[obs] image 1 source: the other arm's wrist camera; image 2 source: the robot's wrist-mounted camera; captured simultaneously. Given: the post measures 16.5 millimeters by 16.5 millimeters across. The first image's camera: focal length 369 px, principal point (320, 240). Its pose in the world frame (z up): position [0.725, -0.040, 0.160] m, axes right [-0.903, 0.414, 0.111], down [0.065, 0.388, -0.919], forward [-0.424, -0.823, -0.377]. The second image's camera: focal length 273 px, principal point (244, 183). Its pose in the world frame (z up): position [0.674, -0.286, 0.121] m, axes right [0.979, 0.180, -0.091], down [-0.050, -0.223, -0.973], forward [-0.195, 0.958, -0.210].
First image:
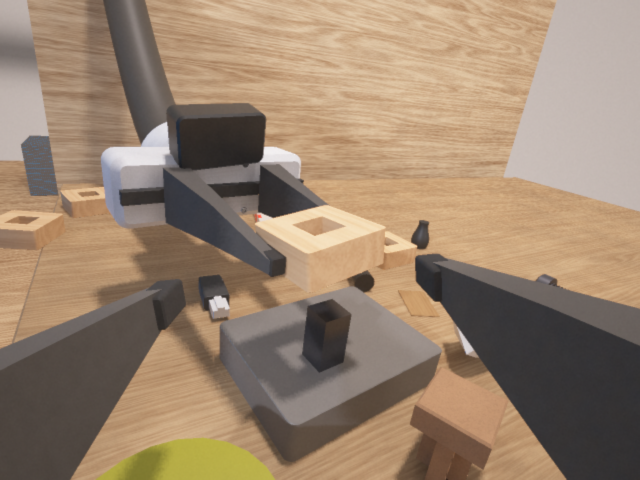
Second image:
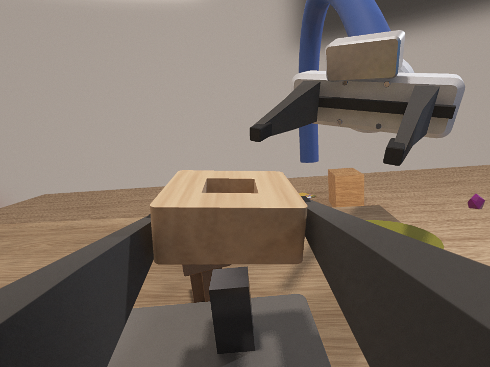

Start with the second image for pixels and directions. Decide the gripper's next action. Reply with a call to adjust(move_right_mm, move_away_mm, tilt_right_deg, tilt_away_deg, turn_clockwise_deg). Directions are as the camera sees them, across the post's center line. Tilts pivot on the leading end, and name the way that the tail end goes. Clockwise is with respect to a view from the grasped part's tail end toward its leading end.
adjust(-2.3, 9.5, -6, 4, 2)
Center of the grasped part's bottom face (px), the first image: (319, 260)
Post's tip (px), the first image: (329, 310)
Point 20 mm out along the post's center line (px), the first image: (334, 275)
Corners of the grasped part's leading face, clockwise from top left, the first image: (256, 257), (327, 235), (385, 263), (309, 294)
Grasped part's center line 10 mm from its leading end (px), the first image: (319, 242)
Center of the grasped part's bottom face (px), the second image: (230, 231)
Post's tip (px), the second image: (229, 277)
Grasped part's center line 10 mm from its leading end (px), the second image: (230, 207)
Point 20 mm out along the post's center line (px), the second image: (224, 235)
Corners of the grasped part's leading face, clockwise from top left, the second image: (180, 209), (279, 209), (304, 264), (152, 265)
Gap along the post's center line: 25.1 mm
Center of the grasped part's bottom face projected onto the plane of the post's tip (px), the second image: (236, 289)
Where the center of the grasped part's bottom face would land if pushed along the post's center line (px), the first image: (314, 302)
